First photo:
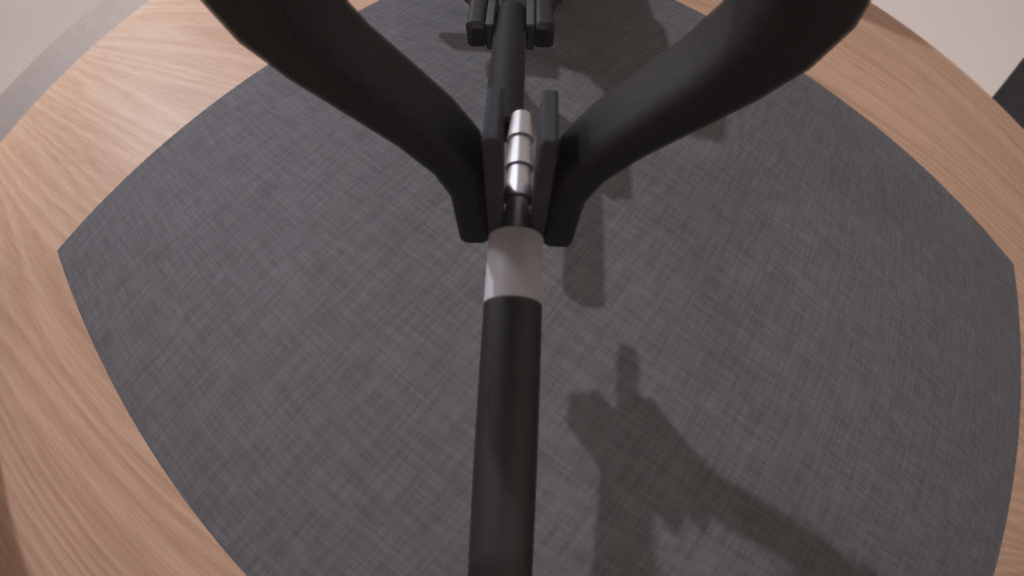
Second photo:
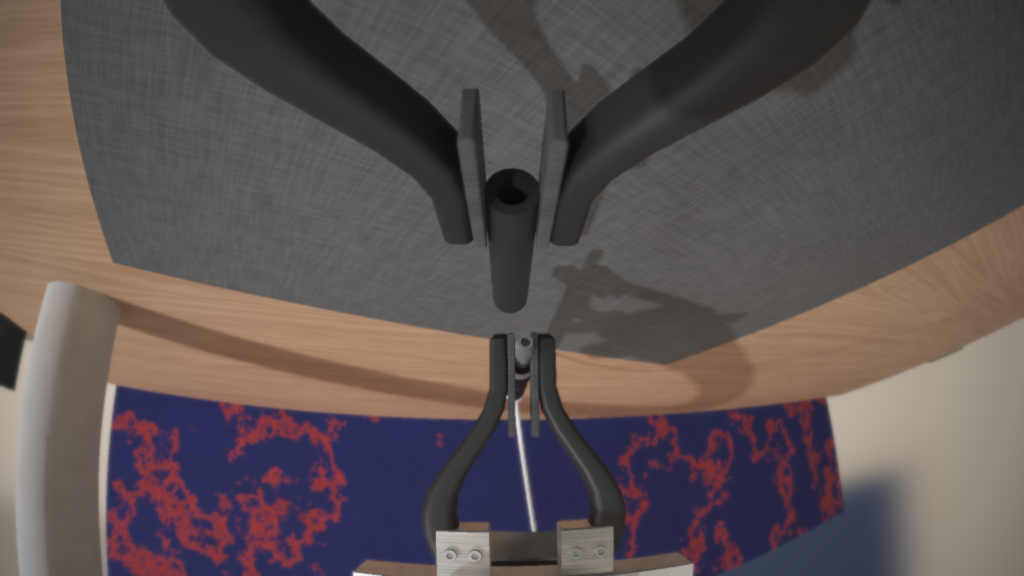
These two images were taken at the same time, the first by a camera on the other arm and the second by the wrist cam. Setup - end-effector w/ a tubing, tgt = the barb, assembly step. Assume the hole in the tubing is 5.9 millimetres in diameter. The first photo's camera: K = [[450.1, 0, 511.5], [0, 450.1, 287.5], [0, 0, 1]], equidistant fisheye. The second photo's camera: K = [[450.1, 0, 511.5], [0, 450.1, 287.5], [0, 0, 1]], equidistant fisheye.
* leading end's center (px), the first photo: [502, 130]
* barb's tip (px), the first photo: [521, 116]
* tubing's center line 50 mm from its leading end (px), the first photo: [511, 19]
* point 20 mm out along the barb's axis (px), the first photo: [524, 58]
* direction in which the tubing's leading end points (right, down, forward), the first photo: [-0.04, 0.92, -0.39]
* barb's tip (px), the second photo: [525, 341]
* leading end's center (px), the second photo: [510, 297]
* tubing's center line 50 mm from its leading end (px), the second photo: [512, 203]
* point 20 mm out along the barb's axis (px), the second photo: [529, 323]
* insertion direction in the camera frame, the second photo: [-0.02, 0.34, 0.94]
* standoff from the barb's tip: 6.1 mm
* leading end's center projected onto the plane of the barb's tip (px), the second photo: [509, 303]
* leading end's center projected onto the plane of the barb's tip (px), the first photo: [501, 149]
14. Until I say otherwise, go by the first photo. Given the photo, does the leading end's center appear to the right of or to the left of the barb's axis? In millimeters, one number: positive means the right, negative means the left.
-4.0
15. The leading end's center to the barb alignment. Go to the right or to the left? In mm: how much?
right, 4.0 mm
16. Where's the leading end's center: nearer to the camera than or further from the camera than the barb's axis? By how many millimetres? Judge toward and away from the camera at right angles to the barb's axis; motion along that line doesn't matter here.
further, 11.6 mm
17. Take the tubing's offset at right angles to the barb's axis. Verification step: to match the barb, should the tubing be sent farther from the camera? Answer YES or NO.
NO
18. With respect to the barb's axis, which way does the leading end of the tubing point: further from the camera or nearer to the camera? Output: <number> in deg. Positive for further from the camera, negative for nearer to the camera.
-1.1
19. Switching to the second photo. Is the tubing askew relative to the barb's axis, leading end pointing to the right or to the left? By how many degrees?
right, 0.5°
